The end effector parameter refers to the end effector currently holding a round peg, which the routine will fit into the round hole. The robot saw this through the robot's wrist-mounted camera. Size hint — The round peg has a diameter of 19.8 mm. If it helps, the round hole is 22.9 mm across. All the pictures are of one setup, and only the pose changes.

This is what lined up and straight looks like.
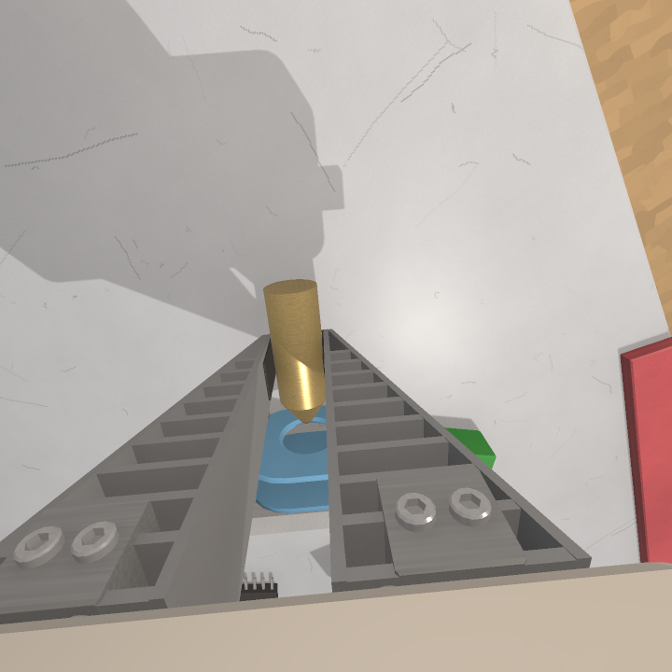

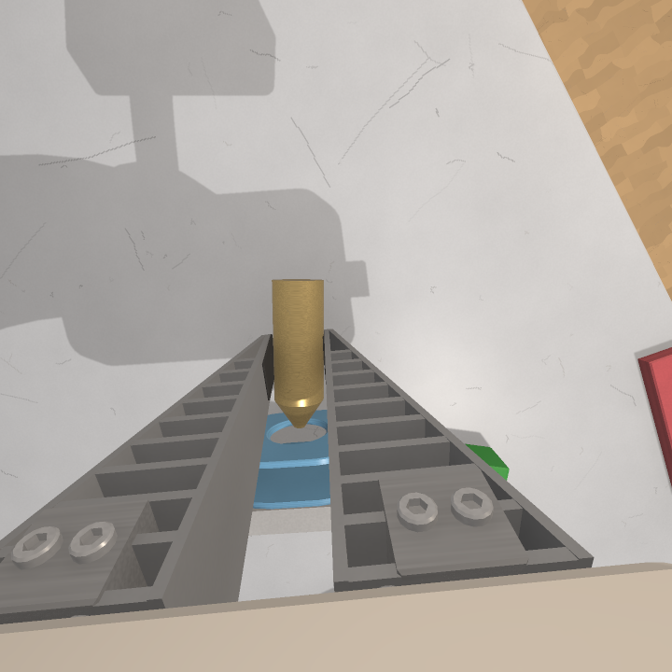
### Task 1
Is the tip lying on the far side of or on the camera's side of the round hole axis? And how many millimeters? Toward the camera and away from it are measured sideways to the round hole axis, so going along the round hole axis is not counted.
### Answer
Far side, 2.4 mm

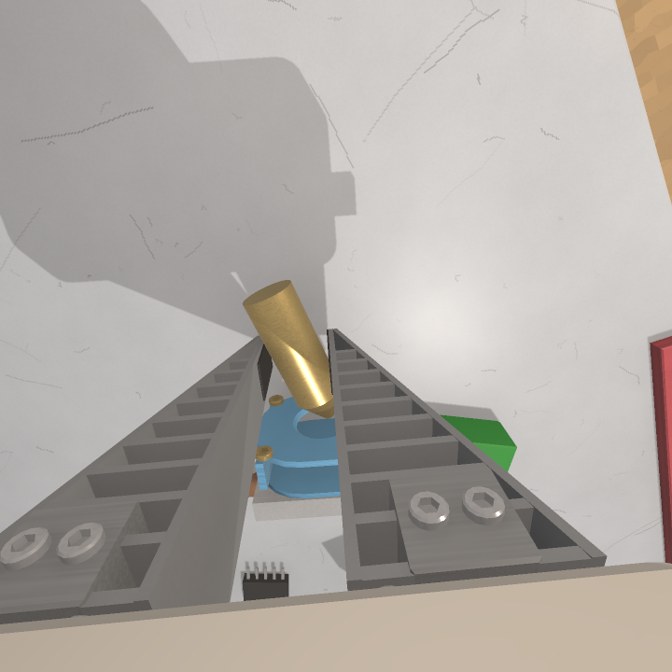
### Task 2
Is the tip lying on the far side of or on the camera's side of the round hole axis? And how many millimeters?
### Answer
Far side, 1.5 mm
